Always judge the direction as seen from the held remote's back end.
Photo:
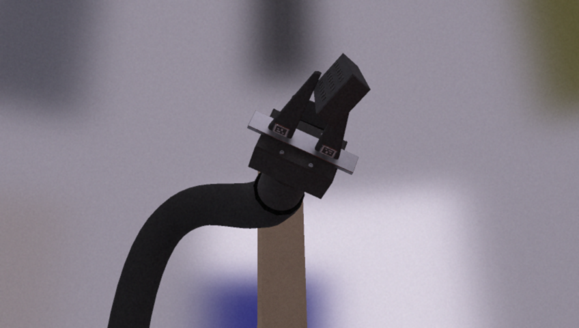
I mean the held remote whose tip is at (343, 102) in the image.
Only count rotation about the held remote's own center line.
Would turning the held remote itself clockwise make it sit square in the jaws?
Yes
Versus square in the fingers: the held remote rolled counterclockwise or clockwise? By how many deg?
18 degrees counterclockwise
